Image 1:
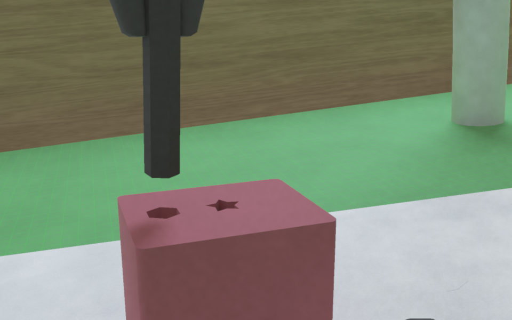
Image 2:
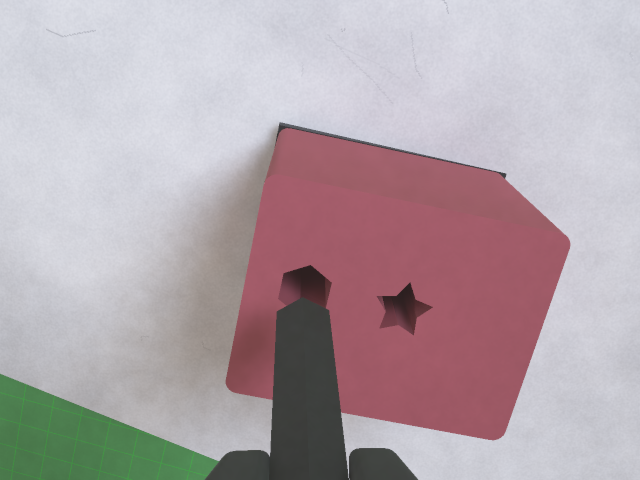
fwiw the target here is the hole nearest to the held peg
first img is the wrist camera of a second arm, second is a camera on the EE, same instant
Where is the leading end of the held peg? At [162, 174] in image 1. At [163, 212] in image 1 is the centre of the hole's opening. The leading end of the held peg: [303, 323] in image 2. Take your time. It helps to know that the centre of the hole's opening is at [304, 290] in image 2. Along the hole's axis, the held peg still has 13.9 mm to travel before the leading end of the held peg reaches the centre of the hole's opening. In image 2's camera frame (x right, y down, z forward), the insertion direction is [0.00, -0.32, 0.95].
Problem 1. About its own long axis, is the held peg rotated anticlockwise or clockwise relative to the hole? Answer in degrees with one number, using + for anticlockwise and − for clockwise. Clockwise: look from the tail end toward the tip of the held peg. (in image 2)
13

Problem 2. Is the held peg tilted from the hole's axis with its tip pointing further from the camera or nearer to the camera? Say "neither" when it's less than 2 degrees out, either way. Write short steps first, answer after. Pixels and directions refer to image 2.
If it were straight, the held peg would be seen about 26° from end-on
It's seen about 27° from end-on
Its tail end leans 27 - 26 = 1° further from the camera, so its tip points nearer to the camera
=> neither

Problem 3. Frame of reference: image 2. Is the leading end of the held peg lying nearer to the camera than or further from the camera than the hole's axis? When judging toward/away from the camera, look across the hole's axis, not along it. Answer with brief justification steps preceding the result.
Image 2: tip at [303, 323], hole at [304, 290]
Image 1: tip at [162, 174], hole at [163, 212]
Let g be the gap along the axis, d the offset away from image 2's camera, and s the offset to the right in image 2
s ≈ -0.1 mm
In image 2 it looks 6.4 mm out along the axis: 0.39 g + 0.92 d = 6.4
In image 1 it looks 12.7 mm out along the axis: 0.94 g - 0.32 d + 0.11 s = 12.7
Solving: g = 13.9 mm, d = 1.1 mm
=> Further

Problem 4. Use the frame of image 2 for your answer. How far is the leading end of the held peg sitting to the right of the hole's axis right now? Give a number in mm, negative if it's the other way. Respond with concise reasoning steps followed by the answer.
Tip at [303, 323], hole at [304, 290]
Gap along the axis ≈ 13.9 mm
Pushed straight in, it lands at [304, 295]
Its miss has a component of 0.3 px to the left
Scale that way ≈ 4.69 px/mm
Offset = 0.3 / 4.69 = 0.1 mm
=> -0.1

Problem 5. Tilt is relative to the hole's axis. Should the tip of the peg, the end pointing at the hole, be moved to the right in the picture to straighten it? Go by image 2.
Yes

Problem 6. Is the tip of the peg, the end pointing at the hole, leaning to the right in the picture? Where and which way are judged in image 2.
No

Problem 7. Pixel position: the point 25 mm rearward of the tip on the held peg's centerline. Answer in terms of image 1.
[161, 98]

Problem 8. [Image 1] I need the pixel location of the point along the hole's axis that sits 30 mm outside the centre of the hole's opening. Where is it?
[158, 125]

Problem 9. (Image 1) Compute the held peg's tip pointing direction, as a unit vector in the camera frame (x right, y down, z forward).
[-0.04, 0.97, 0.26]

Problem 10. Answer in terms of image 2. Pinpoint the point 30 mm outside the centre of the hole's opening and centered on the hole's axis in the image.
[301, 358]

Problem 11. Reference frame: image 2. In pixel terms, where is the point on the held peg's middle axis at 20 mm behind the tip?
[305, 378]

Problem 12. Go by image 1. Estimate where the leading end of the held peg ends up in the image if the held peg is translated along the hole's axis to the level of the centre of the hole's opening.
[164, 213]

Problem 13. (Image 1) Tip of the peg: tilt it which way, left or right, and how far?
2° to the right
